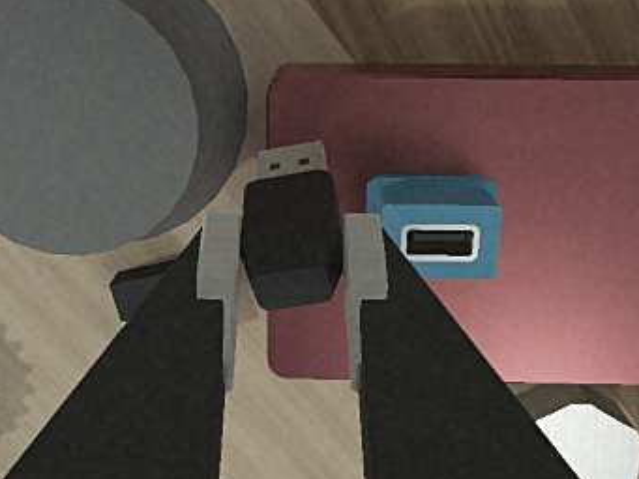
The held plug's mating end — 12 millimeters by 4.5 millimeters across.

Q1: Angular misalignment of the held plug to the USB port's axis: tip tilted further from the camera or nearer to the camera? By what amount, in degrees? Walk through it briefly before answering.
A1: If it were straight, the held plug would be seen about 13° from end-on
It's seen about 36° from end-on
Its tail end leans 36 - 13 = 23° further from the camera, so its tip points nearer to the camera
Answer: 23° nearer
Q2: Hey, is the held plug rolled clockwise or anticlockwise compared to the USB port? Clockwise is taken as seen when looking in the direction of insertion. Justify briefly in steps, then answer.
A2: Across its tip, its midline runs from x=260, y=160 to x=324, y=149
Matched to the USB port, that would run from x=259, y=154 to x=324, y=154
So it's rolled about 12° anticlockwise
Answer: anticlockwise
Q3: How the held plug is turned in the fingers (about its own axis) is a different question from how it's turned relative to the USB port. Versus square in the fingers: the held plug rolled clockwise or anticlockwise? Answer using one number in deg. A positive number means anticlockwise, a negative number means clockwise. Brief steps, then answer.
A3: Across its tip, its midline runs from x=260, y=160 to x=324, y=149
Square in the fingers, that would run from x=259, y=154 to x=324, y=154
So it's rolled about 12° anticlockwise
Answer: 12
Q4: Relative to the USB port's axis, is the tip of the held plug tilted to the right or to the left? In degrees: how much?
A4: 4° right
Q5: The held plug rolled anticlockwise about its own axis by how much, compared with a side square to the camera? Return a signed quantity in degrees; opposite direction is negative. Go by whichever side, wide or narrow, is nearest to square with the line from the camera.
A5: 12
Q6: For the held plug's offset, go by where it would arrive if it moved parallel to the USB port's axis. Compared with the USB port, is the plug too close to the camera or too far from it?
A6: Too close
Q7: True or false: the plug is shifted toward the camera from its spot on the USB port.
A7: True
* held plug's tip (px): x=292, y=154
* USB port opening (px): x=439, y=242
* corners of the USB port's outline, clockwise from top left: x=407, y=229, x=474, y=230, x=472, y=256, x=405, y=255
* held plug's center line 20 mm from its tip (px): x=292, y=226
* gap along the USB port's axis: 1.3 mm
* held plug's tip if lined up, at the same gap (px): x=440, y=245
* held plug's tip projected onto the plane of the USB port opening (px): x=292, y=153
